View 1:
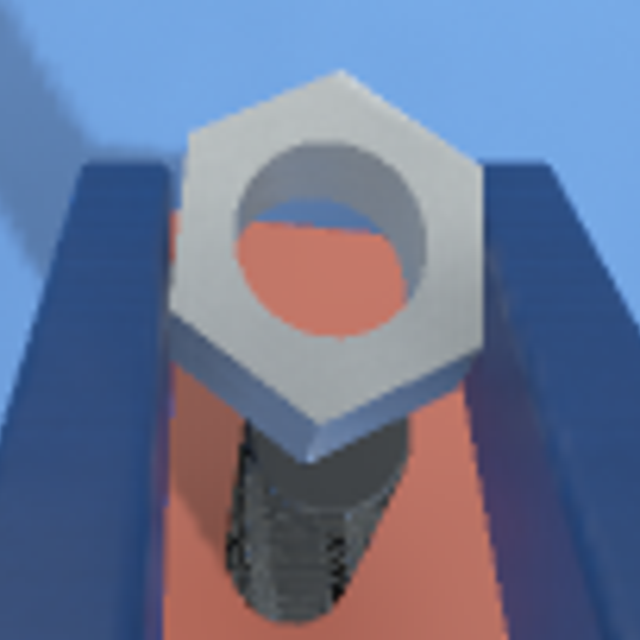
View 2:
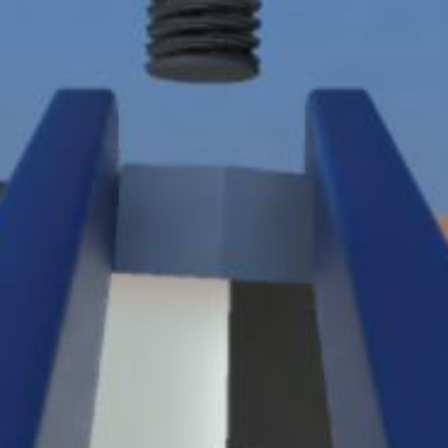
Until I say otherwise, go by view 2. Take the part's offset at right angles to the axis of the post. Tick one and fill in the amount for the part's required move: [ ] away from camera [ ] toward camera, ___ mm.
Toward camera, 6.3 mm
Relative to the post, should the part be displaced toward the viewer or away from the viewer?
Toward the viewer
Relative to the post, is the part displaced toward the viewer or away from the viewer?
Away from the viewer
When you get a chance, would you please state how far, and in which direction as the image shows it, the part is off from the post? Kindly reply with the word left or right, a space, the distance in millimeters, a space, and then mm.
right 1.4 mm
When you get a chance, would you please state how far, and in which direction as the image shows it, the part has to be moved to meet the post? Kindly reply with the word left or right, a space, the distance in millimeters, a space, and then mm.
left 1.4 mm
